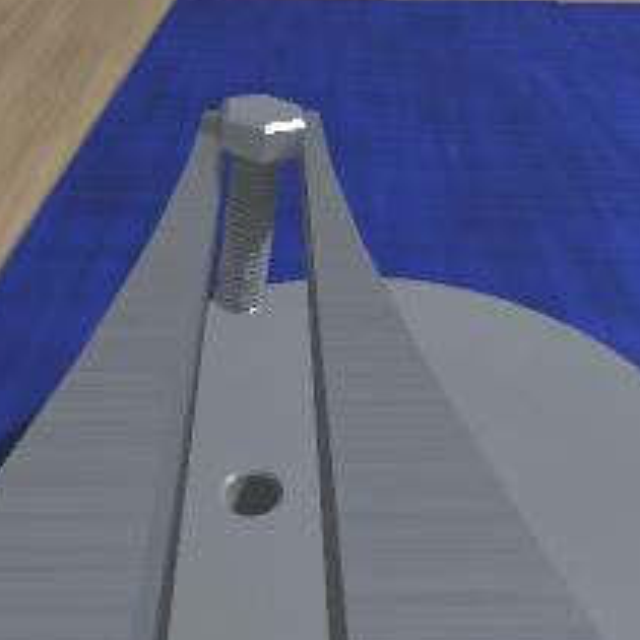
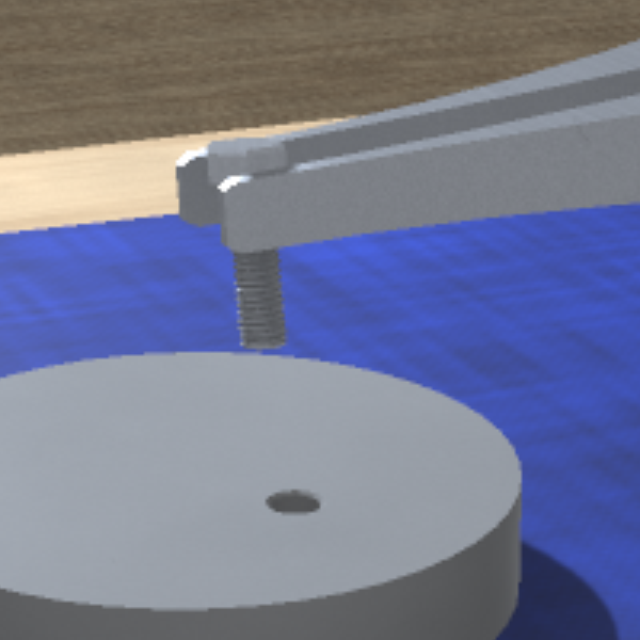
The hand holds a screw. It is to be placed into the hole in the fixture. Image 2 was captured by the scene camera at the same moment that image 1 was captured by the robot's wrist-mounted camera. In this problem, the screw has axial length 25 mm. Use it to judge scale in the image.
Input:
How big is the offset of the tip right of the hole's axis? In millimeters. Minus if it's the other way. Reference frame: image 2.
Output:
-3.4
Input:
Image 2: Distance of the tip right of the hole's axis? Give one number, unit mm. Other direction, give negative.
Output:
-3.4
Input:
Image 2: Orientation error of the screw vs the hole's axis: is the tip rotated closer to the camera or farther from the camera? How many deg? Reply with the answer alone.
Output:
6 degrees closer
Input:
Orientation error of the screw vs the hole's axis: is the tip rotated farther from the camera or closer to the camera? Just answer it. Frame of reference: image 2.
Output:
Closer
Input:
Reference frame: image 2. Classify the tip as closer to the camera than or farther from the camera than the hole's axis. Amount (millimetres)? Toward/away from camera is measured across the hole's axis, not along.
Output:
3.5 mm closer
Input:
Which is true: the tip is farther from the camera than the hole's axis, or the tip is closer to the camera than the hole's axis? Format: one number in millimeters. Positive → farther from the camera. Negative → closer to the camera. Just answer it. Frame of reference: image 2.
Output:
-3.5
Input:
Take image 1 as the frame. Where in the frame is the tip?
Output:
(238,301)
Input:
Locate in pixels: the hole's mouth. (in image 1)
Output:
(251,491)
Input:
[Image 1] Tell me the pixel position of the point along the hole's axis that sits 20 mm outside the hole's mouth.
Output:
(250,348)
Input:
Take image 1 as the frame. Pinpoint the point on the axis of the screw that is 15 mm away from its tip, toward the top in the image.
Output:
(253,187)
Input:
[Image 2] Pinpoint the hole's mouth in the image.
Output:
(295,502)
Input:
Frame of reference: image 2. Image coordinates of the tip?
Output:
(264,344)
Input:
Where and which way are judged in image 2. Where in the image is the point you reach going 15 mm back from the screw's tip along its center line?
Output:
(252,224)
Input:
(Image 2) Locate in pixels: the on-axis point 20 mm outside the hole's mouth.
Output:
(291,359)
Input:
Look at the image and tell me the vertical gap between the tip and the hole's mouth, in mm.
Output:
23.3
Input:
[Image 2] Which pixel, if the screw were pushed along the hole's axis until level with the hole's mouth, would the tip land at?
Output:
(269,513)
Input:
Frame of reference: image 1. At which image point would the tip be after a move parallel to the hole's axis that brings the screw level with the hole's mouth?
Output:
(240,464)
